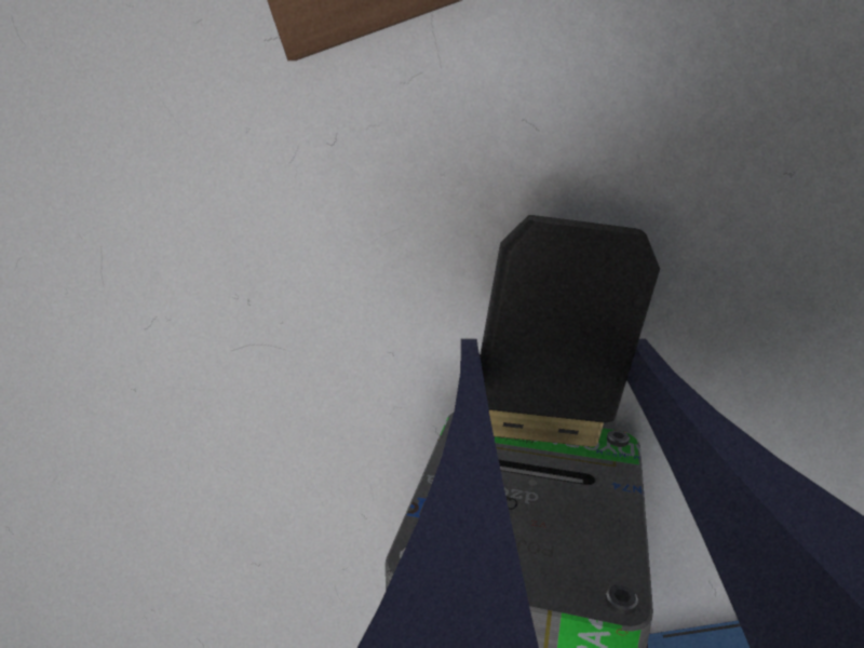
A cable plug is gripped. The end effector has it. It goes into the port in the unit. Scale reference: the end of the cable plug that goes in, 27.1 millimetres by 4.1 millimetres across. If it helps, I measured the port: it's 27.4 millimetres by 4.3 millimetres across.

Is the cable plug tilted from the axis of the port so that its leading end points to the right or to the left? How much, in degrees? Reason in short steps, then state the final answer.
Leading end at (536, 436)
30 mm back along its center line: (566, 310)
If it were straight, that would be at (547, 309)
The difference has a component of 19.1 px to the right
At about 5.15 px/mm, that's 19.1 / 5.15 = 3.7 mm
Its rear end leans asin(3.7 / 30) = 7° that way, so its leading end points to the left
So: 7° left

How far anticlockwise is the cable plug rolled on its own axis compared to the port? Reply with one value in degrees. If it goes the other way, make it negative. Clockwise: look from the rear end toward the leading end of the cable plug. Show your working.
Across its leading end, its midline runs from (476, 429) to (595, 442)
Matched to the port, that would run from (477, 421) to (597, 451)
So it's rolled about 15° anticlockwise
So: 15

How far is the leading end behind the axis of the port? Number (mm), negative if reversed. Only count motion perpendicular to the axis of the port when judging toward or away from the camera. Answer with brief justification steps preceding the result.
Leading end at (536, 436), port at (535, 470)
Gap along the axis ≈ 12.2 mm
Pushed straight in, it lands at (532, 481)
Its miss has a component of 10.9 px toward the viewer
Scale that way ≈ 2.72 px/mm
Offset = 10.9 / 2.72 = 4.0 mm
So: -4.0

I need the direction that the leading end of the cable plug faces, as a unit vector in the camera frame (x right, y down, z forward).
[-0.13, 0.90, 0.42]

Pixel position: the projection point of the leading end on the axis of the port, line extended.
(538, 426)

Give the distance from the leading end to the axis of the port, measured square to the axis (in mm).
4.0

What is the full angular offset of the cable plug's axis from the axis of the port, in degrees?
7
